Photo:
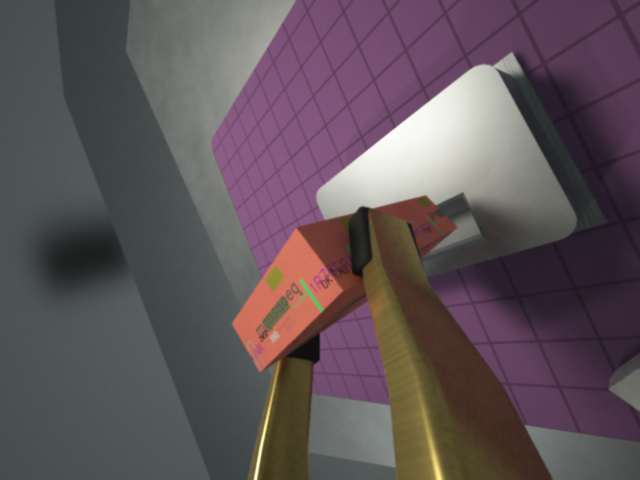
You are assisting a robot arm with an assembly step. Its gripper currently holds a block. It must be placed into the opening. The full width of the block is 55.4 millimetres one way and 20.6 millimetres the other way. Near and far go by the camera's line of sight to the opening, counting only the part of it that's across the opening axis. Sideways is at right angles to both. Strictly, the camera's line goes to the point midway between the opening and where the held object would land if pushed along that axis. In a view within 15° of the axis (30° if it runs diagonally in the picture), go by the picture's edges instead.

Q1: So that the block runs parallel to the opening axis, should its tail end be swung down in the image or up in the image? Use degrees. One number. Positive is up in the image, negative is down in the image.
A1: 0

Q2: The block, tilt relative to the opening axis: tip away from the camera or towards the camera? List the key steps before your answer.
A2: Tip at [402, 247]
50 mm back along its center line: [344, 276]
If it were straight, that would be at [337, 279]
The difference has a component of 7.4 px towards the camera
At about 1.69 px/mm, that's 7.4 / 1.69 = 4.4 mm
Its tail end leans asin(4.4 / 50) = 5° that way, so its tip points away from the camera
Answer: Away

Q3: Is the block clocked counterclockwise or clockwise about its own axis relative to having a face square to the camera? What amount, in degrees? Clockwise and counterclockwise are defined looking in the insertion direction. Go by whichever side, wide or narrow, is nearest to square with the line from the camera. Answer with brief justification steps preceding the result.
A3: Across its tip, its midline runs from [389, 232] to [416, 262]
Square to the camera, that would run from [393, 229] to [412, 265]
So it's rolled about 14° counterclockwise
Answer: Counterclockwise, 14 degrees

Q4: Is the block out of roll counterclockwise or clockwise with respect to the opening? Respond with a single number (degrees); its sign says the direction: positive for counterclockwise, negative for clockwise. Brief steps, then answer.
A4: Across its tip, its midline runs from [389, 232] to [416, 262]
Matched to the opening, that would run from [394, 229] to [411, 265]
So it's rolled about 18° counterclockwise
Answer: 18

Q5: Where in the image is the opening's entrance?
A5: [423, 237]

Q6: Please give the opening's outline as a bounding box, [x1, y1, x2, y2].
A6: [378, 197, 481, 268]

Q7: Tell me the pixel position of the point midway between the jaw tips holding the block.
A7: [331, 278]

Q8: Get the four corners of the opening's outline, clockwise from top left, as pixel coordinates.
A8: [378, 236], [461, 197], [481, 238], [393, 268]

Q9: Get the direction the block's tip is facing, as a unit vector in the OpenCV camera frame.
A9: [0.65, -0.19, 0.74]

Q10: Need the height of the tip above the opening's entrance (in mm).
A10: 21.2 mm

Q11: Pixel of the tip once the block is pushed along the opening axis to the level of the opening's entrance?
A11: [422, 237]
